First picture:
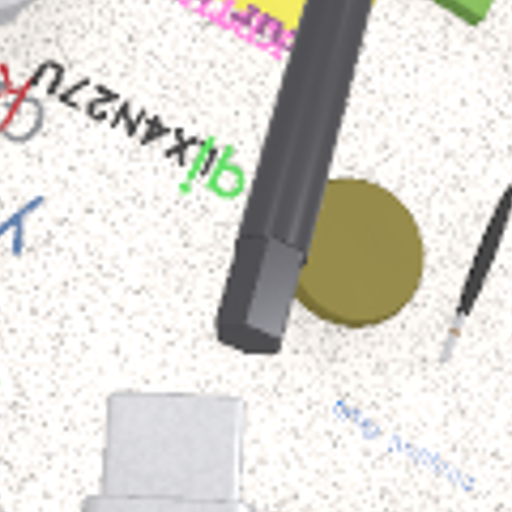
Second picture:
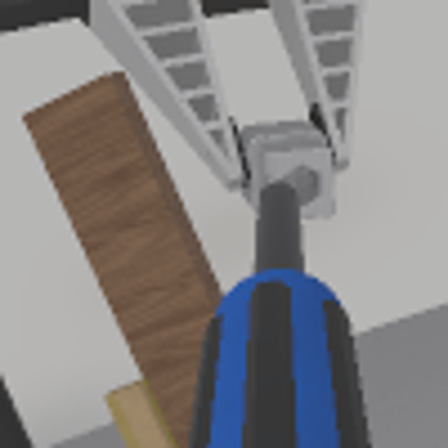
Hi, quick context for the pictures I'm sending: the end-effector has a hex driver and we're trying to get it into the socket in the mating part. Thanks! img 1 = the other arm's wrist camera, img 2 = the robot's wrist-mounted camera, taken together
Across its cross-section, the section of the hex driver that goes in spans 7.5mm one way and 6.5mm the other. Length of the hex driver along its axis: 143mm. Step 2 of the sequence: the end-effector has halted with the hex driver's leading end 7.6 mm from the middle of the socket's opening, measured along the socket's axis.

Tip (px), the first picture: [246, 342]
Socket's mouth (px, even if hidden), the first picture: [179, 413]
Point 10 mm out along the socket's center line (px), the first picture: [185, 316]
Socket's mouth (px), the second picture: [301, 185]
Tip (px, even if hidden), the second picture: [278, 198]
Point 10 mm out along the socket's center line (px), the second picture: [314, 197]
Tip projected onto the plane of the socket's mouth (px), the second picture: [270, 189]
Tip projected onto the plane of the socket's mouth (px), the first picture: [242, 416]
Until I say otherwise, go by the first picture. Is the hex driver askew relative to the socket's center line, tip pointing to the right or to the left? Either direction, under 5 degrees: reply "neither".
Left
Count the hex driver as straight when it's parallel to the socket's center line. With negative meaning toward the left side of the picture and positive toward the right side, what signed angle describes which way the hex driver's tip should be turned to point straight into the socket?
+11.3°
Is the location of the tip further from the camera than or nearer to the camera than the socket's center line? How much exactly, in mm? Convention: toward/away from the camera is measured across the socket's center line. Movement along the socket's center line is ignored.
0 mm
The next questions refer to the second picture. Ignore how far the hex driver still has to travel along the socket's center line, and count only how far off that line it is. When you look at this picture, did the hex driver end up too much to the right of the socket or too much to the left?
left
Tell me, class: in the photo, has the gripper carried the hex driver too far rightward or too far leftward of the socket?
It has carried it too far leftward.
